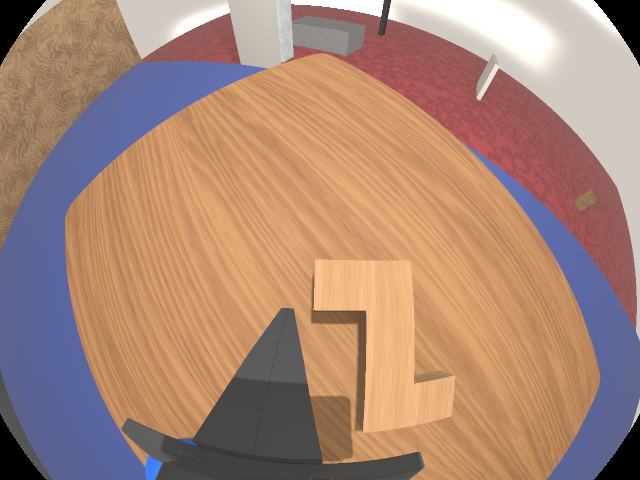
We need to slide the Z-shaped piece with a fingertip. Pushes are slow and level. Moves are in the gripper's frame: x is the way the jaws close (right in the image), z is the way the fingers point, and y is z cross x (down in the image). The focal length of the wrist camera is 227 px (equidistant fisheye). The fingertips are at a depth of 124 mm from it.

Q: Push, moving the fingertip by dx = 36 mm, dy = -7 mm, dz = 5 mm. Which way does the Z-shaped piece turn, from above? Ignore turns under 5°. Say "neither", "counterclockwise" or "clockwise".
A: clockwise

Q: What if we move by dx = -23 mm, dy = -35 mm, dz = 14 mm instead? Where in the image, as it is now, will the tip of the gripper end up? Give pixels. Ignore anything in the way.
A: [250, 252]

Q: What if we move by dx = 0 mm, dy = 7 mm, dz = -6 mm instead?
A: [287, 334]

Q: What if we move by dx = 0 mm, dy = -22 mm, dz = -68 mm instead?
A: [259, 391]
